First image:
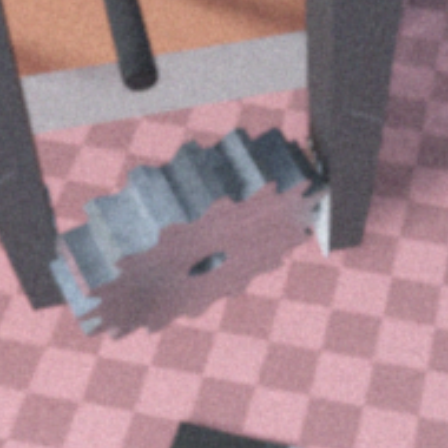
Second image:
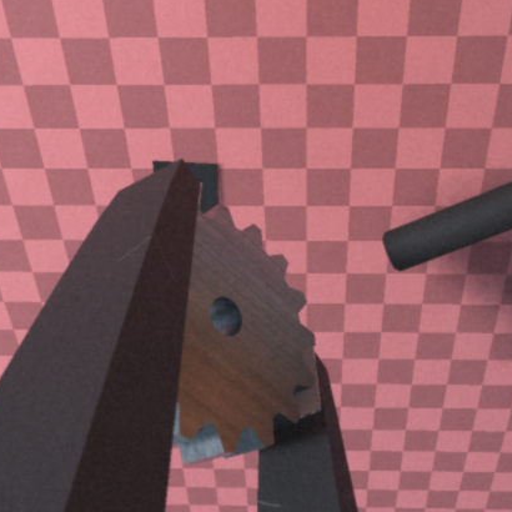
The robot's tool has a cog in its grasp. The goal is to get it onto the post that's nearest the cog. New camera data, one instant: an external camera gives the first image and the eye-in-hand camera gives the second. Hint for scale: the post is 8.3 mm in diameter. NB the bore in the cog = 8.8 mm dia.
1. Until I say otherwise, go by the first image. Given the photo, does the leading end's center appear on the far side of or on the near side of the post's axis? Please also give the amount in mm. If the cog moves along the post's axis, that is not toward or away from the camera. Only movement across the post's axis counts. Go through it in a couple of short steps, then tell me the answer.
The first image: leading end at [178, 212], post at [141, 80]
The second image: leading end at [226, 316], post at [389, 253]
Let g be the gap along the axis, d the offset away from the first image's camera, and s the offset to the right in the first image
s ≈ 0.8 mm
In the first image it looks 27.2 mm out along the axis: 0.69 g + 0.72 d = 27.2
In the second image it looks 37.3 mm out along the axis: 0.99 g - 0.13 d - 0.08 s = 37.3
Solving: g = 37.9 mm, d = 1.4 mm
Answer: far side, 1.4 mm
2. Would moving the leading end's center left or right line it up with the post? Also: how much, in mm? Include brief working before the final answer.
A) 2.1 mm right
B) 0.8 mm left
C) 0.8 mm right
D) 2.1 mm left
Leading end at [178, 212], post at [141, 80]
Gap along the axis ≈ 37.9 mm
Pushed straight on, it lands at [146, 84]
Its miss has a component of 3.7 px right
Scale that way ≈ 4.57 px/mm
Offset = 3.7 / 4.57 = 0.8 mm
Answer: B
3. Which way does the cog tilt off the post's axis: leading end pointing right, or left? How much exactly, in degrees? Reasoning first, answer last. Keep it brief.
Leading end at [178, 212]
10 mm back along its center line: [201, 252]
If it were straight, that would be at [188, 249]
The difference has a component of 11.8 px right
At about 5.08 px/mm, that's 11.8 / 5.08 = 2.3 mm
Its tail end leans asin(2.3 / 10) = 13° that way, so its leading end points left
Answer: left, 13°
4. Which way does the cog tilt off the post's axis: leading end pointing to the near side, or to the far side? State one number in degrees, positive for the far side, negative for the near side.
-17
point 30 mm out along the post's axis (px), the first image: [166, 179]
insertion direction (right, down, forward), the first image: [-0.27, -0.75, 0.60]
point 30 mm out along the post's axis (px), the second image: [256, 304]
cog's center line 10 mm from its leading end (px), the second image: [198, 330]
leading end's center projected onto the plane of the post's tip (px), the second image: [390, 252]
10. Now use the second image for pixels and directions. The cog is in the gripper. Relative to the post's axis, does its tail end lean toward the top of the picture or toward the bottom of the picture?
down
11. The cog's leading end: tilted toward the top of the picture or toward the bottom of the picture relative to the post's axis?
up
